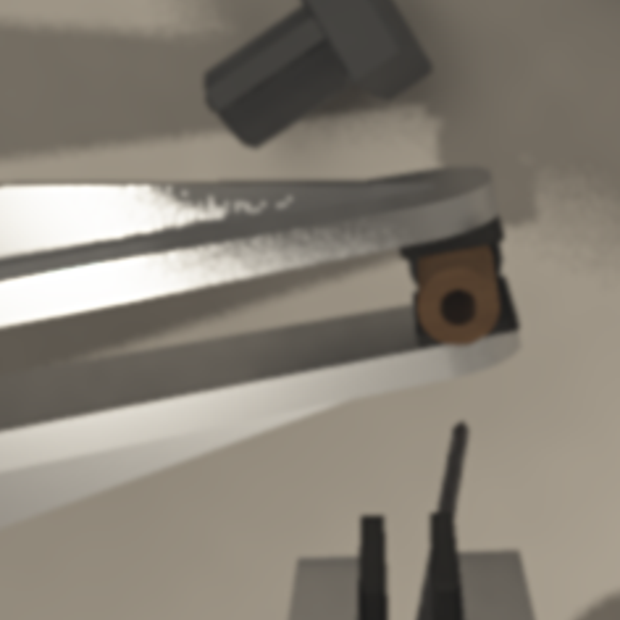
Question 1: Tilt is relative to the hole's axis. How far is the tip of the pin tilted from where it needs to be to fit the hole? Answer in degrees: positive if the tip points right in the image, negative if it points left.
+5.1°

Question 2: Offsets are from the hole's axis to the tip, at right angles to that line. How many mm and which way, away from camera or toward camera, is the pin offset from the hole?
5.2 mm away from the camera.

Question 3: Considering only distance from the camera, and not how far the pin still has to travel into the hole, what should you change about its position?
Move it closer to the camera

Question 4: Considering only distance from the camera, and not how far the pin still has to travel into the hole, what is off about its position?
It is too far from the camera
